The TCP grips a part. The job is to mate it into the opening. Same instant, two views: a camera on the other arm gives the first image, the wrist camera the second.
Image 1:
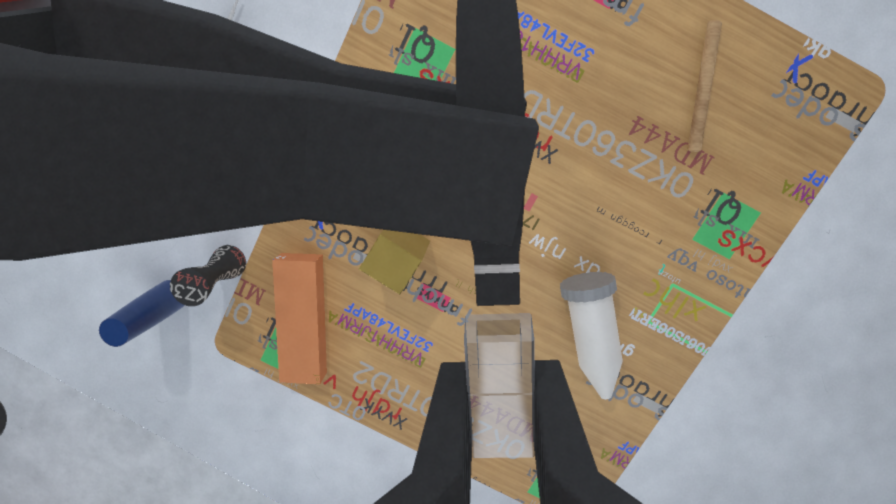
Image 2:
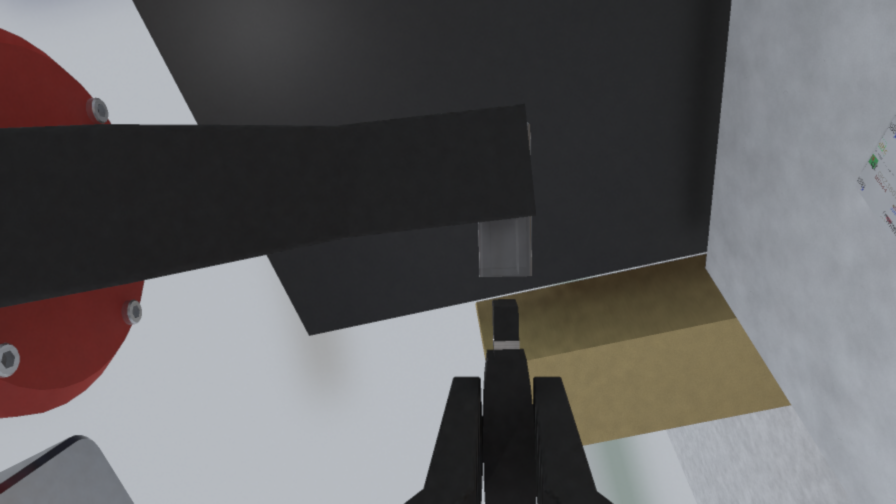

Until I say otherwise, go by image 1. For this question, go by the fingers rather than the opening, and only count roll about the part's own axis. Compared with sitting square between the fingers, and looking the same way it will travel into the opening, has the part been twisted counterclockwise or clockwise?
clockwise

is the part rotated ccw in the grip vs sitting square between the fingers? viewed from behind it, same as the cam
no

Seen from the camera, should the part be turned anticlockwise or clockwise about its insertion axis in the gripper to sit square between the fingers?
Anticlockwise
